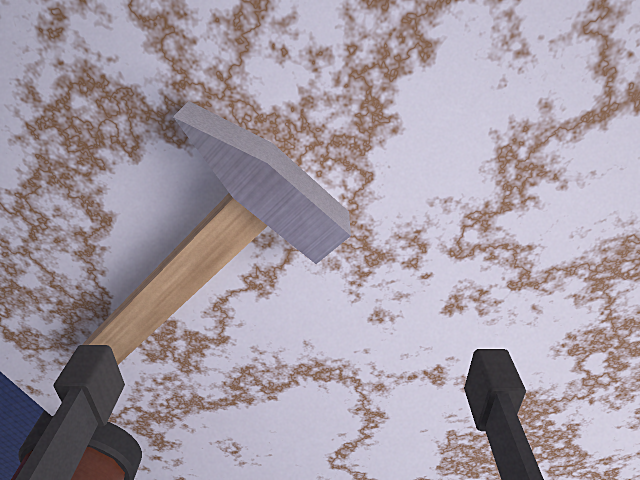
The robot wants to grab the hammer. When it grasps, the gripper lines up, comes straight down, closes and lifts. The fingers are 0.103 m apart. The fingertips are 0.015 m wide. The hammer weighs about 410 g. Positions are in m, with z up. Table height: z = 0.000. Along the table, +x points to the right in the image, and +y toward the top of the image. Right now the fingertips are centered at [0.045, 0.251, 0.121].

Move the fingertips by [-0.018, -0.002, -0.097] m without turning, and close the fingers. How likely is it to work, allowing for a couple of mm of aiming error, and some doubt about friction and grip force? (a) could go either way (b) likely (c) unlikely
a
